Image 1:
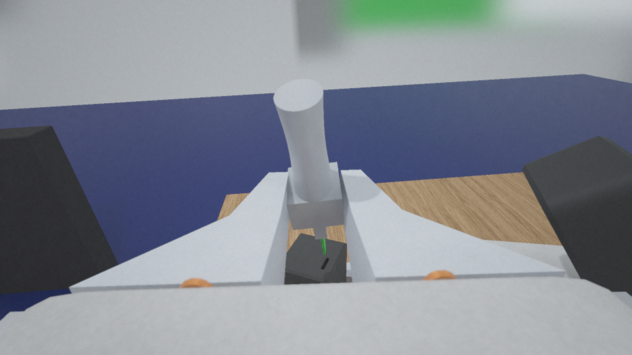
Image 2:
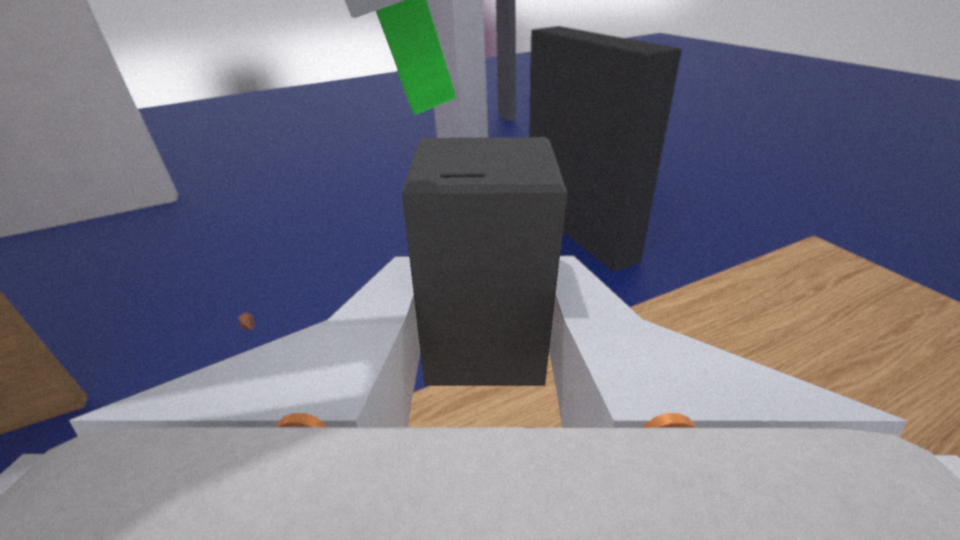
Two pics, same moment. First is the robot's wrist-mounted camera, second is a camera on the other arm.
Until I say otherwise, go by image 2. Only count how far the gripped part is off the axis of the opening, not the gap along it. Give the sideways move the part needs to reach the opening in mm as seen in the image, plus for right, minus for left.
+3.9 mm
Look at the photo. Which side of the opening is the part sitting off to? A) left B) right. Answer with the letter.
A
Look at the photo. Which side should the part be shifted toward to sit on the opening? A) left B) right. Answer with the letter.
B
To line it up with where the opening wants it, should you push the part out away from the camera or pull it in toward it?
Push out
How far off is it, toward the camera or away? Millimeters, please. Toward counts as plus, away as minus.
+0.9 mm
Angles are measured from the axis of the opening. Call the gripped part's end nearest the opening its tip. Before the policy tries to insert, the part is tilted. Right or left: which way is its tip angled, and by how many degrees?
Right, 15 degrees
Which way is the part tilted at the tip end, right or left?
Right
